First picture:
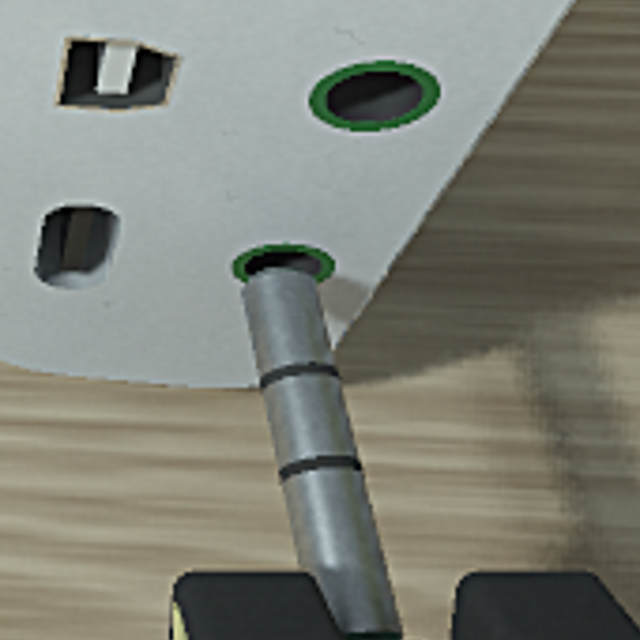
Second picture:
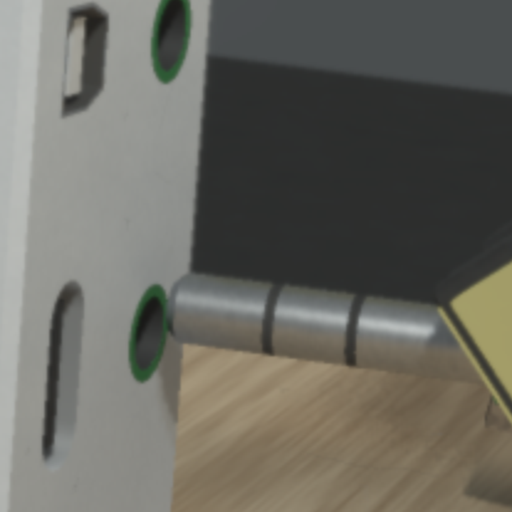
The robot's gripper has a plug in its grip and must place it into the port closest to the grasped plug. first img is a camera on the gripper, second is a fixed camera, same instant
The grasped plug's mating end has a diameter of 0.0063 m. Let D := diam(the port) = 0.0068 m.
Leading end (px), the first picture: x=275, y=277
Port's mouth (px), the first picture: x=282, y=267
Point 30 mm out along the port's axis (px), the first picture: x=314, y=624
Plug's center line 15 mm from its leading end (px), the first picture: x=315, y=449
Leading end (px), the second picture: x=172, y=306
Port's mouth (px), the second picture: x=148, y=333
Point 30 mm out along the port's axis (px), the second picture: x=464, y=387
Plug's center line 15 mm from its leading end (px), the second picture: x=335, y=328
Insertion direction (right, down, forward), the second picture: [-0.93, -0.14, 0.35]
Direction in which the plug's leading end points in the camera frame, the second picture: [-0.97, -0.12, 0.23]
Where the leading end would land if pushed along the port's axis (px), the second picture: x=144, y=301
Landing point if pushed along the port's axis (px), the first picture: x=273, y=249
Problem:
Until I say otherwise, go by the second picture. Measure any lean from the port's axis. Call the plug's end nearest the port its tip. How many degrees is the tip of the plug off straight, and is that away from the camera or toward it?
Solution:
7.4°, toward the camera
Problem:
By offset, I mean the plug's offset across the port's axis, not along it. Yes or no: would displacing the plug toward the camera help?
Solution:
No
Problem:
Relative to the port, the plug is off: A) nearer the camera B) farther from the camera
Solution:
A
